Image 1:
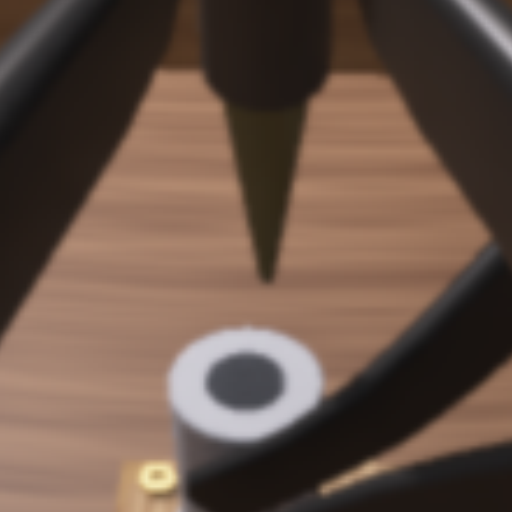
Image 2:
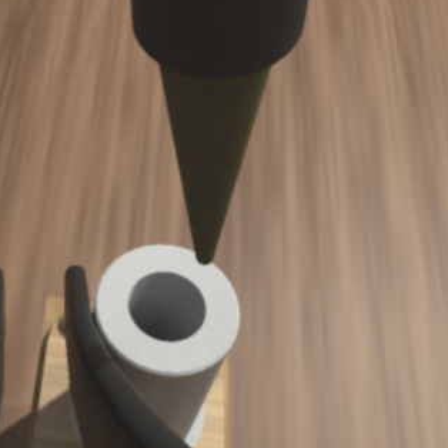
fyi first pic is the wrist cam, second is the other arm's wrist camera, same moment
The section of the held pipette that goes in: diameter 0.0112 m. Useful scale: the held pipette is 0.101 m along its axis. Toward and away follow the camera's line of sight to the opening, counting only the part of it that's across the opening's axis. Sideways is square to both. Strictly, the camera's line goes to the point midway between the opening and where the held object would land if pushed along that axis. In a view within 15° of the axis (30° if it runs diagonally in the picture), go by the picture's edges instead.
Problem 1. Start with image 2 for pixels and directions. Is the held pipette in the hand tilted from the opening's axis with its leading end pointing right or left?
right
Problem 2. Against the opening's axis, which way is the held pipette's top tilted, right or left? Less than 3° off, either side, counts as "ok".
left
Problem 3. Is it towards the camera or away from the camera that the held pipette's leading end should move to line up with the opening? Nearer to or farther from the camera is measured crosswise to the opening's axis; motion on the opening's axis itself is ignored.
away
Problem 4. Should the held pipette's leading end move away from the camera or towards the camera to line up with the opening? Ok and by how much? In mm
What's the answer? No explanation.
3 mm away
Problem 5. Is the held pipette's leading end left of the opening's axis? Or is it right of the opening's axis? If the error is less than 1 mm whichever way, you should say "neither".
right
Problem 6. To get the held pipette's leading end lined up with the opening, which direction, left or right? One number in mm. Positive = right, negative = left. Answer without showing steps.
-3
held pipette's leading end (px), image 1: [266, 277]
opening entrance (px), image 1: [245, 381]
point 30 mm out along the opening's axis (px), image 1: [240, 235]
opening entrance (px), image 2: [167, 305]
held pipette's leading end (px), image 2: [204, 257]
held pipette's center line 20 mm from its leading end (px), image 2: [209, 163]
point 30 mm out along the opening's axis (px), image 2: [202, 190]
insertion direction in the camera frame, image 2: [-0.02, 0.58, 0.81]
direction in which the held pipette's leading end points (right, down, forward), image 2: [0.13, 0.58, 0.80]
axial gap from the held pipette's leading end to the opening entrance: 20 mm
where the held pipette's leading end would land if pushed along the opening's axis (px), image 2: [180, 326]
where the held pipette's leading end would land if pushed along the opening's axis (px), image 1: [268, 371]
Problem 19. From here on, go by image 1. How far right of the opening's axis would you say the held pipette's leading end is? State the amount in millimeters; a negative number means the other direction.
+3
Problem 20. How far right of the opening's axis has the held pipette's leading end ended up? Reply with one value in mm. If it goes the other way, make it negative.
+3
